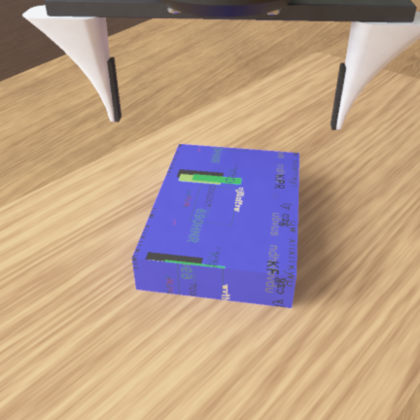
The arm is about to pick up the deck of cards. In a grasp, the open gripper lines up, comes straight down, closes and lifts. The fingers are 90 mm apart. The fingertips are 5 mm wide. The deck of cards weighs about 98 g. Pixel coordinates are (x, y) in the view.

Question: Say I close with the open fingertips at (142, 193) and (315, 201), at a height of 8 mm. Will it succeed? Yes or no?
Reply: Yes
